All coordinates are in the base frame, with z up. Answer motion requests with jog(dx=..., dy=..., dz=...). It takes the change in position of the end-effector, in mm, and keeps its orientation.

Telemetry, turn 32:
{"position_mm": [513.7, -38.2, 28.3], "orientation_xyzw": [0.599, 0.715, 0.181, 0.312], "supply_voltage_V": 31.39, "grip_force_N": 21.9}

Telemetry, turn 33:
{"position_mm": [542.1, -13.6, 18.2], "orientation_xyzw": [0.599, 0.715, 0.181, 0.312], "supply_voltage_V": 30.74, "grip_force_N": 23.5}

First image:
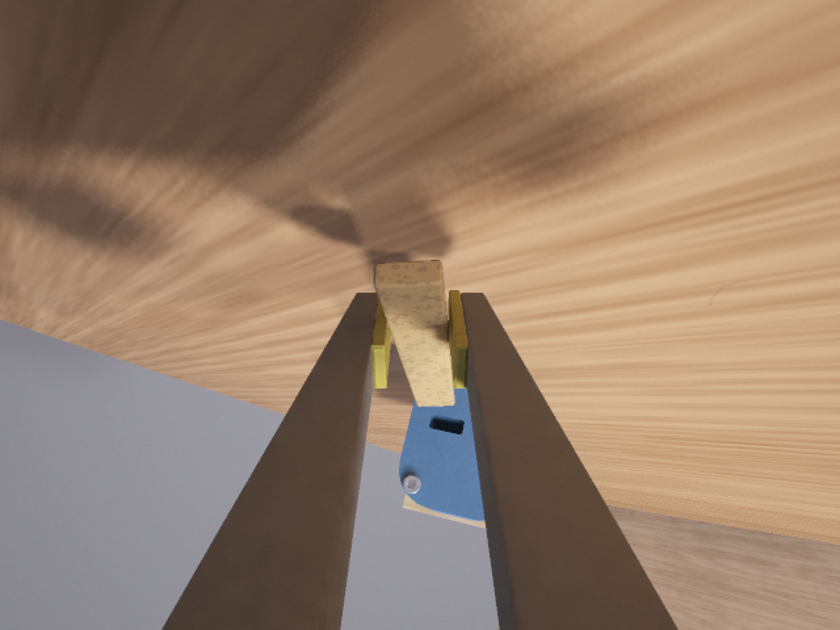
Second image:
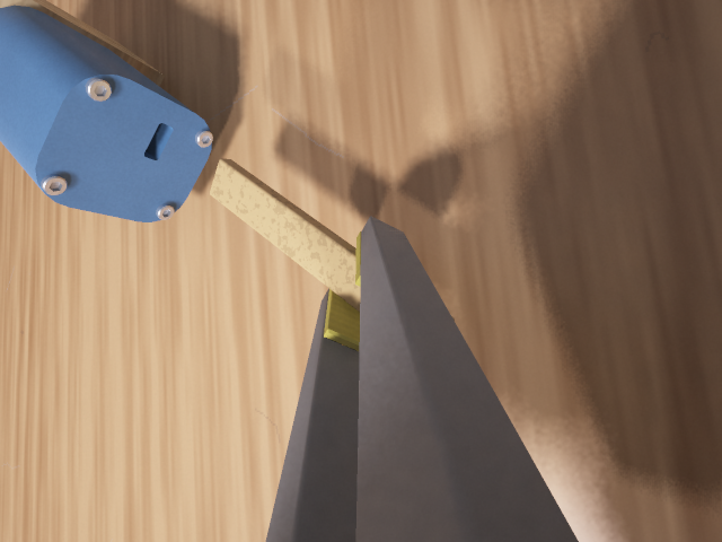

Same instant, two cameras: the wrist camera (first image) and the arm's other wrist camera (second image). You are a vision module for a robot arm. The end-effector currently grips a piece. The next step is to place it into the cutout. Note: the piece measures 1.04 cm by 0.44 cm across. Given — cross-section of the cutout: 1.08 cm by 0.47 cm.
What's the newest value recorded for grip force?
23.5 N
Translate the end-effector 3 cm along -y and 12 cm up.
jog(dx=0.0, dy=-30.0, dz=120.0)
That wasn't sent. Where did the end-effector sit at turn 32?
[513.7, -38.2, 28.3]
